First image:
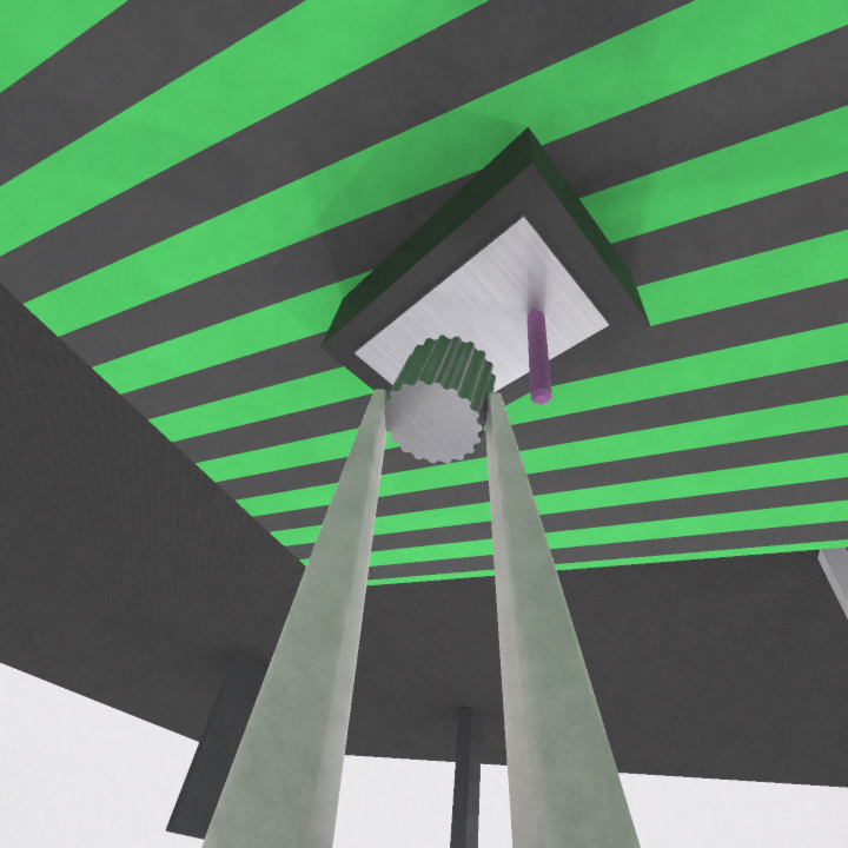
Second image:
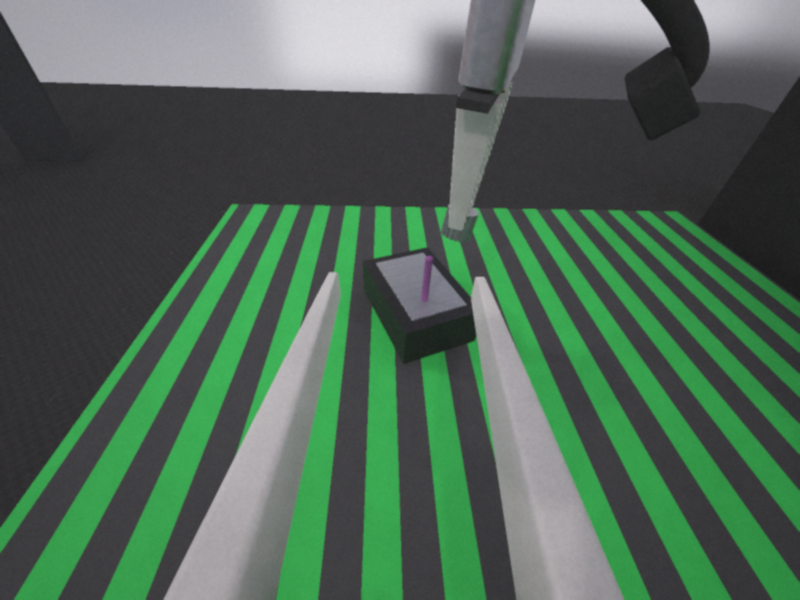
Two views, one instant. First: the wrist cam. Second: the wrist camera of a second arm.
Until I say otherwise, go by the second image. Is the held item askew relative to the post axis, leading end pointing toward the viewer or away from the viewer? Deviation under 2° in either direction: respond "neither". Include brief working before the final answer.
If it were straight, the held item would be seen about 60° from end-on
It's seen about 67° from end-on
Its rear end leans 67 - 60 = 7° away from the viewer, so its leading end points toward the viewer
Answer: toward
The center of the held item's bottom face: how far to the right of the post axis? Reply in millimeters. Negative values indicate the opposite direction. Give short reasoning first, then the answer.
Leading end at (455, 234), post at (429, 257)
Gap along the axis ≈ 8.8 mm
Pushed straight on, it lands at (454, 243)
Its miss has a component of 22.5 px to the right
Scale that way ≈ 1.18 px/mm
Offset = 22.5 / 1.18 = 19.1 mm
Answer: +19.1
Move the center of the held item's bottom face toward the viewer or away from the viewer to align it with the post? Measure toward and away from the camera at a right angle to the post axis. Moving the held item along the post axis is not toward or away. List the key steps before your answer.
The second image: leading end at (455, 234), post at (429, 257)
The first image: leading end at (450, 375), post at (541, 399)
Let g be the gap along the axis, d the offset away from the second image's camera, and s the offset to the right in the second image
s ≈ 19.2 mm
In the second image it looks 21.2 mm out along the axis: 0.83 g + 0.56 d - 0.02 s = 21.2
In the first image it looks -25.0 mm across the axis (right is positive): -1.0 d + 0.03 s = -25.0
Solving: g = 8.7 mm, d = 25.6 mm
Answer: toward
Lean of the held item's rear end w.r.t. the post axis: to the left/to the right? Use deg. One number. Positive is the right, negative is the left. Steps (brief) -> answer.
Leading end at (455, 234)
10 mm back along its center line: (458, 224)
If it were straight, that would be at (457, 224)
The difference has a component of 1.6 px to the right
At about 1.2 px/mm, that's 1.6 / 1.2 = 1.3 mm
Its rear end leans asin(1.3 / 10) = 7° that way, so its leading end points to the left
Answer: +7
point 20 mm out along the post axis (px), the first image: (544, 446)
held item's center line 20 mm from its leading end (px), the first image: (433, 417)
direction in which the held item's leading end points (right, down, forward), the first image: [0.26, -0.61, 0.75]
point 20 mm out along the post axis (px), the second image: (431, 236)
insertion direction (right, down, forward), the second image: [-0.03, 0.75, 0.66]
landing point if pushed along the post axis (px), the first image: (452, 357)
